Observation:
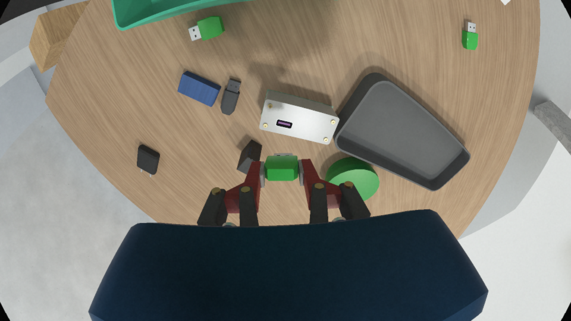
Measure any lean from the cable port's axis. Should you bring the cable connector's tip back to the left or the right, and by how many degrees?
The left, 3°
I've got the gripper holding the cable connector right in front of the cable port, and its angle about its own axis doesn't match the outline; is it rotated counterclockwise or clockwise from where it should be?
It's rotated 16° counterclockwise from where it should be.
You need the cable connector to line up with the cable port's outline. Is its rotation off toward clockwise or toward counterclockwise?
It's off toward counterclockwise.
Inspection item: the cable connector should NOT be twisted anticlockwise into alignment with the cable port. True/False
True
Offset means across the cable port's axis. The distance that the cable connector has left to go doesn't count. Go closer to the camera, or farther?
Closer.
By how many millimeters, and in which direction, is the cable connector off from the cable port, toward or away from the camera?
4.2 mm away from the camera
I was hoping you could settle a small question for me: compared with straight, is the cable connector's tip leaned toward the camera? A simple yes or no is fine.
No
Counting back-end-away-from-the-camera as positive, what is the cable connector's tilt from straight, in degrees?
-15 degrees
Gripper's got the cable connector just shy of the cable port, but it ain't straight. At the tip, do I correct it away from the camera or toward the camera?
Toward
